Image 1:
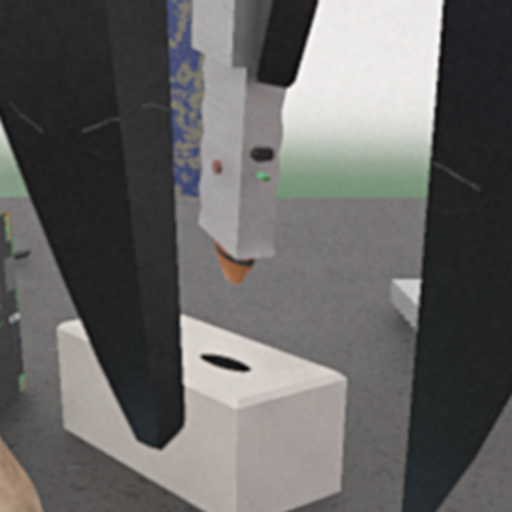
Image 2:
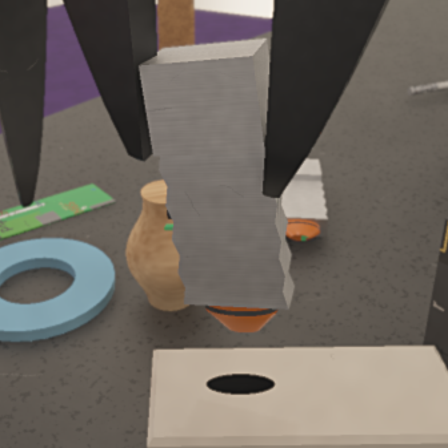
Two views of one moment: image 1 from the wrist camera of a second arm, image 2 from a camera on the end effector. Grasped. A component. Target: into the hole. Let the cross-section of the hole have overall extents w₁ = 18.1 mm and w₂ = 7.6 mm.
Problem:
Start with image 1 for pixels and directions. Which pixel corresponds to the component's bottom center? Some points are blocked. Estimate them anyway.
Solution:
[233, 278]
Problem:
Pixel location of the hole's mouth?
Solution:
[225, 362]
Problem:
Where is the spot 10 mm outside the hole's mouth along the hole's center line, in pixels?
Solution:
[225, 322]
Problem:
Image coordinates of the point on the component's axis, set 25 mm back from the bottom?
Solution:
[238, 171]
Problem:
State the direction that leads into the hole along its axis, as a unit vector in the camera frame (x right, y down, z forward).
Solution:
[-0.01, 0.91, 0.42]
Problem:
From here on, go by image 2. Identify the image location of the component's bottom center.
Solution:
[243, 328]
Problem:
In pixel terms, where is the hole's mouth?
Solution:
[240, 383]
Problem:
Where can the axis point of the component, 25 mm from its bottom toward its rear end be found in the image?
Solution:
[230, 238]
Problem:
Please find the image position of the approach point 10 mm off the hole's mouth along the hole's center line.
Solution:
[241, 353]
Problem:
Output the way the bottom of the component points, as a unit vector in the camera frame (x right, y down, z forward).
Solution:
[0.15, 0.92, 0.37]
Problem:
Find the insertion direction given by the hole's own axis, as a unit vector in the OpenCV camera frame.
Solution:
[0.02, 0.91, 0.42]
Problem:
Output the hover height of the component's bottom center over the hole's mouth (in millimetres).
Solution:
20.2
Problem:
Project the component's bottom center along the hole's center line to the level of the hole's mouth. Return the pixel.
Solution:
[242, 391]
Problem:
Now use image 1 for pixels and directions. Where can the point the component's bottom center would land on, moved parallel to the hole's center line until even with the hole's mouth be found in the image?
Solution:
[232, 360]
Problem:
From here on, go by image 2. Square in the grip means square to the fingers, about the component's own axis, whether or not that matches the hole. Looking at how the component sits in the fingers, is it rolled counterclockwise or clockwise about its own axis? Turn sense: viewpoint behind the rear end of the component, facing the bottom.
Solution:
counterclockwise
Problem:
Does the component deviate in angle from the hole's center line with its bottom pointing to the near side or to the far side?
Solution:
near side
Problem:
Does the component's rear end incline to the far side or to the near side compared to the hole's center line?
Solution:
far side
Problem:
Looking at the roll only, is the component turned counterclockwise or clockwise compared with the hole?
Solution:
clockwise
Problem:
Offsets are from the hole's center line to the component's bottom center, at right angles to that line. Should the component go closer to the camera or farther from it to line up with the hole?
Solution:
Farther
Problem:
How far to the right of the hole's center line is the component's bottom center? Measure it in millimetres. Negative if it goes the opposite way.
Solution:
0.5
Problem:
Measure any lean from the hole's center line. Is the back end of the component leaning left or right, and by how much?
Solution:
Left, 8°
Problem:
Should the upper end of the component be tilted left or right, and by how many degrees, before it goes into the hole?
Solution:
Right, 8 degrees
